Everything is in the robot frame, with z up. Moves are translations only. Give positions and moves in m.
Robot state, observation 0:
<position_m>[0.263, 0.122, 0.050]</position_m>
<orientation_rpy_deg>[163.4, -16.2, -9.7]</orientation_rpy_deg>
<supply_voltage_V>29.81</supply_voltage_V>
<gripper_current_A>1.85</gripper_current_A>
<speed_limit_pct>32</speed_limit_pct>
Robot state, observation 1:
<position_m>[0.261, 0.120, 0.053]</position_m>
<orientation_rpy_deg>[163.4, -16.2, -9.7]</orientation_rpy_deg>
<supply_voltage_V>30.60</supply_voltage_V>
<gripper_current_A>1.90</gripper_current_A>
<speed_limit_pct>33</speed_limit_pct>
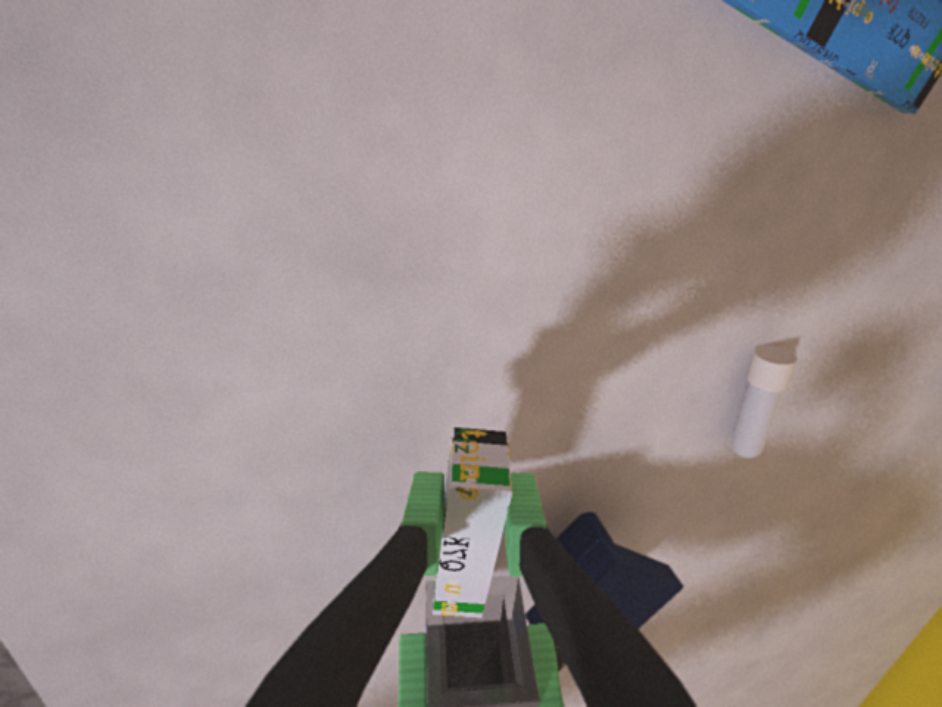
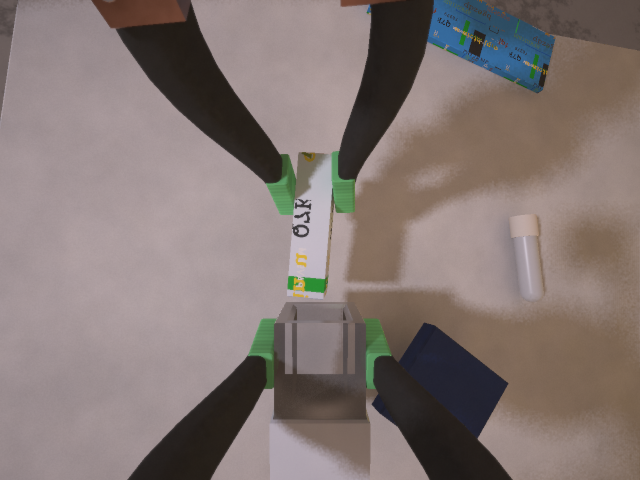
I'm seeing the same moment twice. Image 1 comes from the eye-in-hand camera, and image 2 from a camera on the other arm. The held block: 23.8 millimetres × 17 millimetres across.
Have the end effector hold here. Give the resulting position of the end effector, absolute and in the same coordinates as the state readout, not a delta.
[0.261, 0.120, 0.053]
